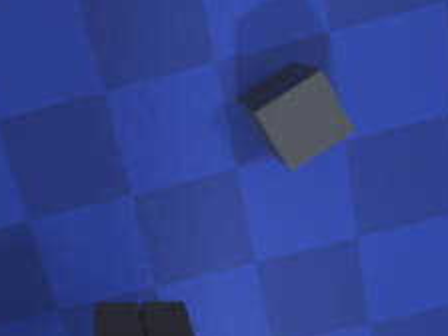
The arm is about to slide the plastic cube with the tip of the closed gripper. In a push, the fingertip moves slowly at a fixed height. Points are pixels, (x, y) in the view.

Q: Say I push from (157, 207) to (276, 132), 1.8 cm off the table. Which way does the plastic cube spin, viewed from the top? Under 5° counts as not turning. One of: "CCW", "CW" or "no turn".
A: no turn

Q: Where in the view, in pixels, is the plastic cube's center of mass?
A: (292, 114)

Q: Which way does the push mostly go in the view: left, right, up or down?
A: right
